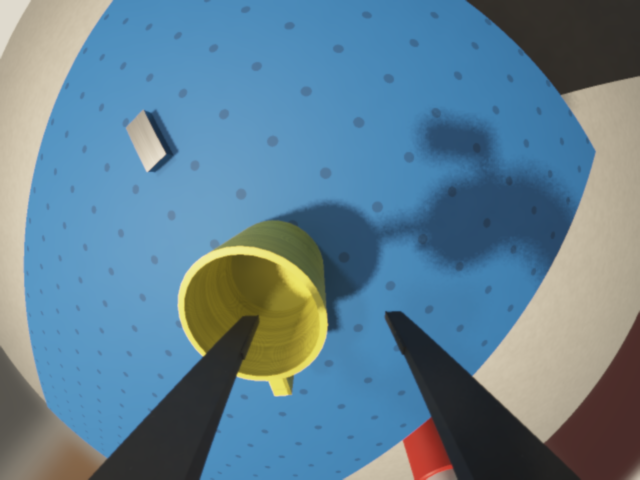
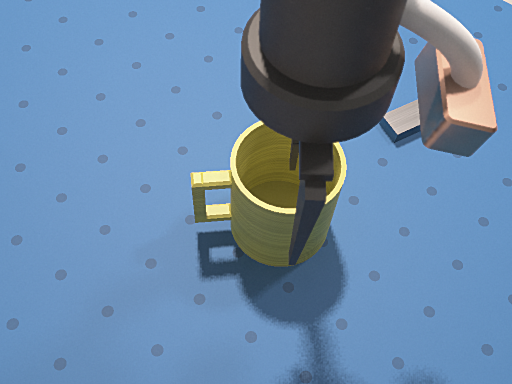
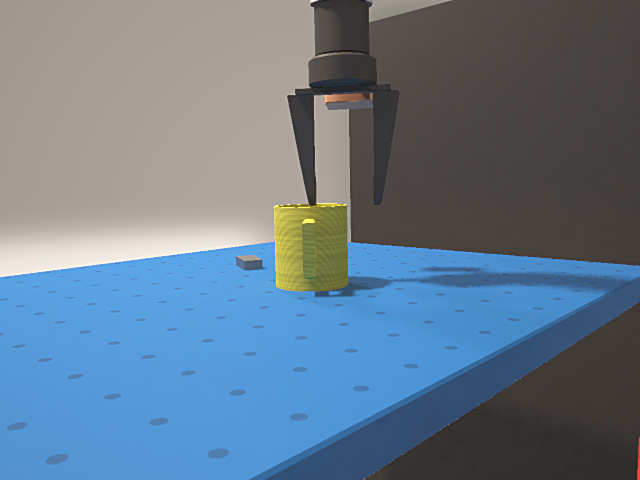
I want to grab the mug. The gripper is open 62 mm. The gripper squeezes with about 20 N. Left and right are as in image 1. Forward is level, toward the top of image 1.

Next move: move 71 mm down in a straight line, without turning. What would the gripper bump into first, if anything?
Nothing
